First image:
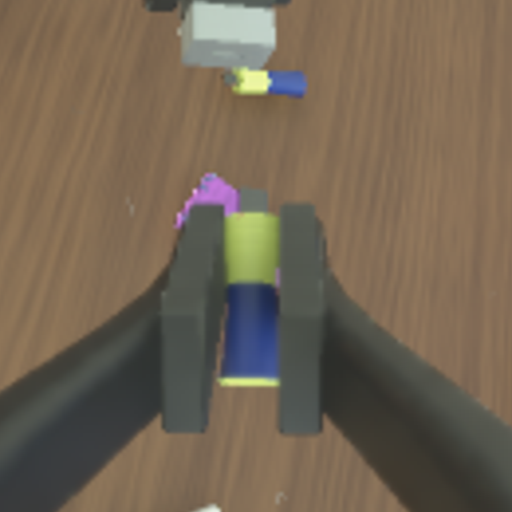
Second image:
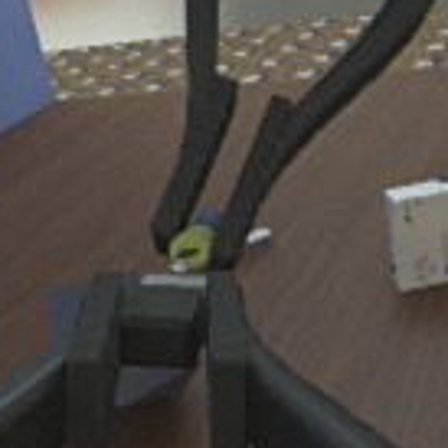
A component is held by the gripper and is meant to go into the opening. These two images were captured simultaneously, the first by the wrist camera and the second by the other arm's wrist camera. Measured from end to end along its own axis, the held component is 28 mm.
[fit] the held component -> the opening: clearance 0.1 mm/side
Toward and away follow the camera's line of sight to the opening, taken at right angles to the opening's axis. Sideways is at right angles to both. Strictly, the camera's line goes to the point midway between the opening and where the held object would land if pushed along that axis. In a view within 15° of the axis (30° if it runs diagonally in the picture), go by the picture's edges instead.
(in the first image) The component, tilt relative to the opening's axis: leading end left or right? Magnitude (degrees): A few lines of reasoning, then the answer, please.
Leading end at (253, 189)
20 mm back along its center line: (251, 325)
If it were straight, that would be at (260, 325)
The difference has a component of 9.3 px left
At about 7.16 px/mm, that's 9.3 / 7.16 = 1.3 mm
Its tail end leans asin(1.3 / 20) = 4° that way, so its leading end points right
Final answer: right, 4°
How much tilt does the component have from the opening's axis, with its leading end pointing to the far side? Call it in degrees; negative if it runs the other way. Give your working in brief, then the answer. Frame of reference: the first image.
If it were straight, the component would be seen about 72° from end-on
It's seen about 71° from end-on
Its tail end leans 72 - 71 = 1° to the near side, so its leading end points to the far side
Final answer: 1
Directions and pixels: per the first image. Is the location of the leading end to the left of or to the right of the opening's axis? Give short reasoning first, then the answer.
Leading end at (253, 189), opening at (228, 55)
Gap along the axis ≈ 21.7 mm
Pushed straight in, it lands at (245, 50)
Its miss has a component of 17.9 px right
Scale that way ≈ 6.68 px/mm
Offset = 17.9 / 6.68 = 2.7 mm
Final answer: right
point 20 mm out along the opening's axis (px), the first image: (234, 181)
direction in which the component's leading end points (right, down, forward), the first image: [0.01, -0.97, 0.25]
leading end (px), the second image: (184, 256)
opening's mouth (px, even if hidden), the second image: (178, 298)
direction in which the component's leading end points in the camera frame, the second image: [-0.21, 0.35, -0.91]
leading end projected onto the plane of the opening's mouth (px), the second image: (166, 287)
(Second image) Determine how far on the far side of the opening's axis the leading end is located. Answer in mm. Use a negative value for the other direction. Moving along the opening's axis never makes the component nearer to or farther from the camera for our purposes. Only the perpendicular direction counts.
-0.7
